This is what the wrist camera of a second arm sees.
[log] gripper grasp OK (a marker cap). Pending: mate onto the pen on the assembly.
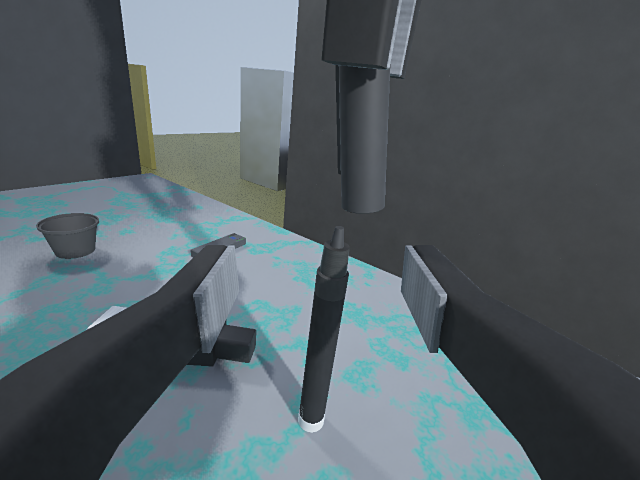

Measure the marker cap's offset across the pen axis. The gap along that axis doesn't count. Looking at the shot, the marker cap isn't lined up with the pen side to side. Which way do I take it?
Left
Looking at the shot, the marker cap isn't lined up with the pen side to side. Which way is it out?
Right
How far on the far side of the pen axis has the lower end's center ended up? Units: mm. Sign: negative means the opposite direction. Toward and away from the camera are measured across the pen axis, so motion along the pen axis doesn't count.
6
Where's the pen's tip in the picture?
(339, 227)
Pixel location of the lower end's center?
(362, 206)
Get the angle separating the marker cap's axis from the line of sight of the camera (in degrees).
71
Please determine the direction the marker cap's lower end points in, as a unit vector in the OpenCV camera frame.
[0.05, 0.91, 0.41]
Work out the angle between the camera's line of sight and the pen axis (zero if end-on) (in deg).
68
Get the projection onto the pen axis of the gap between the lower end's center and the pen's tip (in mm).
7
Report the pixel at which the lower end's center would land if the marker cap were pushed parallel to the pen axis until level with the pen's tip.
(359, 225)
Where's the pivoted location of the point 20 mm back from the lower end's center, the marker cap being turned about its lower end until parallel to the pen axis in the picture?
(372, 150)
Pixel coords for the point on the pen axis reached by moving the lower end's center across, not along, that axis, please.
(342, 208)
